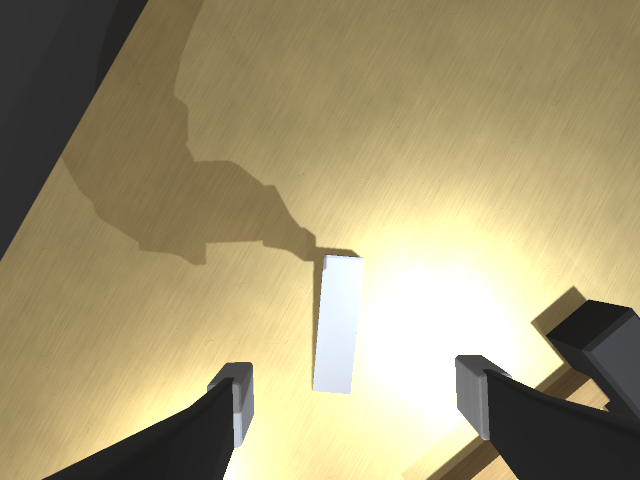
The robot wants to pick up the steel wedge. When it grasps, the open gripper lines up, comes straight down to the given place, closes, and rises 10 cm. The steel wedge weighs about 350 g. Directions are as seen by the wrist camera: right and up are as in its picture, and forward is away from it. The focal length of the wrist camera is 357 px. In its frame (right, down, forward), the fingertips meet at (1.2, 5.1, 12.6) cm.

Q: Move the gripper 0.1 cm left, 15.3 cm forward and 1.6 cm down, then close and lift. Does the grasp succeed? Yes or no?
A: No

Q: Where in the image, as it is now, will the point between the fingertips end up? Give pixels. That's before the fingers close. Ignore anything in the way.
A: (334, 326)

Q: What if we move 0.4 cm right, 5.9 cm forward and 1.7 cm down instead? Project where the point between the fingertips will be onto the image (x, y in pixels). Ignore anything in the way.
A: (351, 372)

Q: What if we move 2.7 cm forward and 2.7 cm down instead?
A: (348, 423)
